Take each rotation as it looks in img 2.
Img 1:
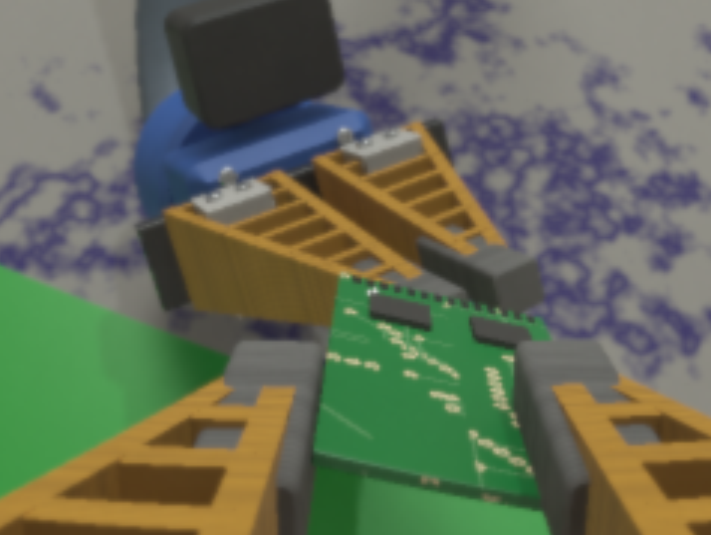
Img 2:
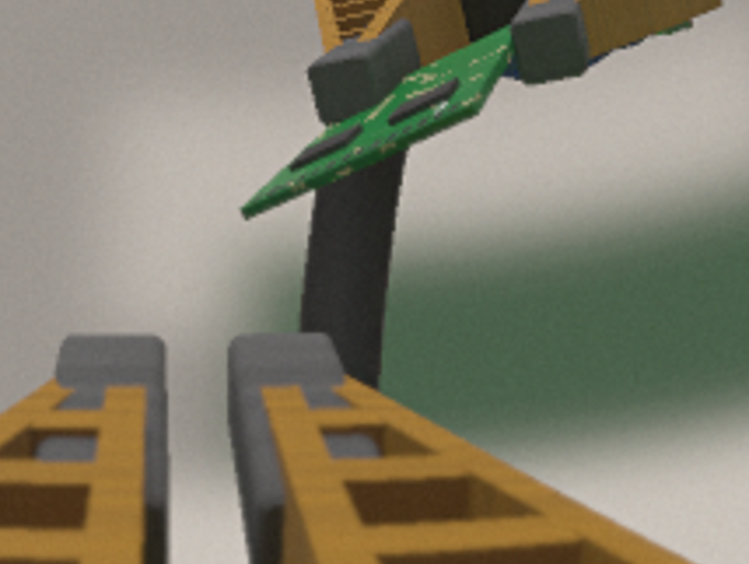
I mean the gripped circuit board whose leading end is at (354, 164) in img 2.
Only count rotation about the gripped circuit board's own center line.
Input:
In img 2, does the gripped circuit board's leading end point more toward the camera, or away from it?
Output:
toward
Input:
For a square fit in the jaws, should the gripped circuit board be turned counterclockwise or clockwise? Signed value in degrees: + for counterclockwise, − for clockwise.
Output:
-14
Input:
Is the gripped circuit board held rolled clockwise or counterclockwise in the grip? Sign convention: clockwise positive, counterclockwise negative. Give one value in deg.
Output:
-14
